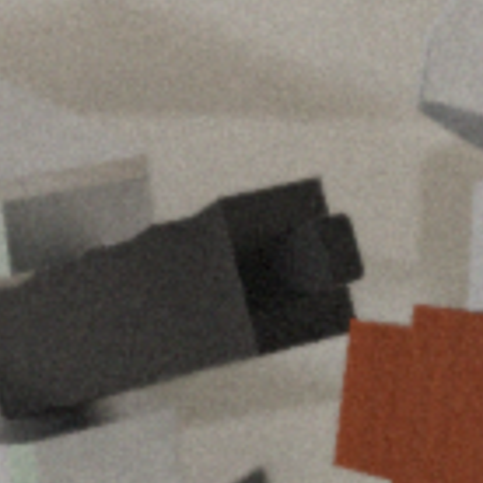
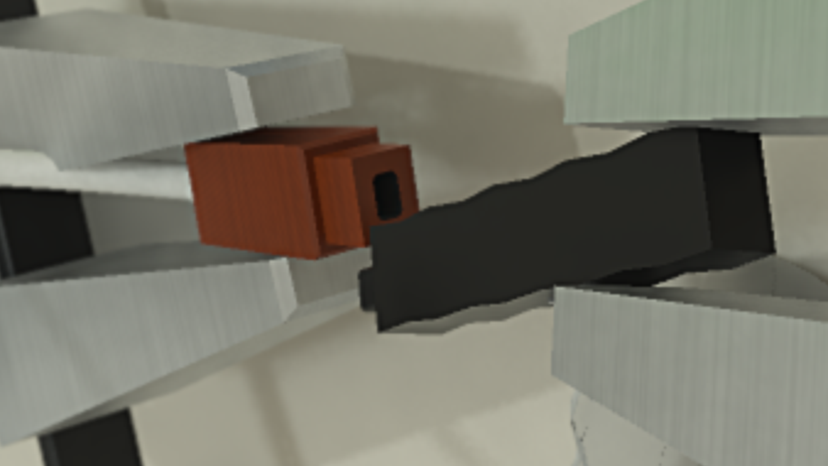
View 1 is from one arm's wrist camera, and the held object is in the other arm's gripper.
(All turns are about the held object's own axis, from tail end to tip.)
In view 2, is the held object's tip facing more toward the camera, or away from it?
away
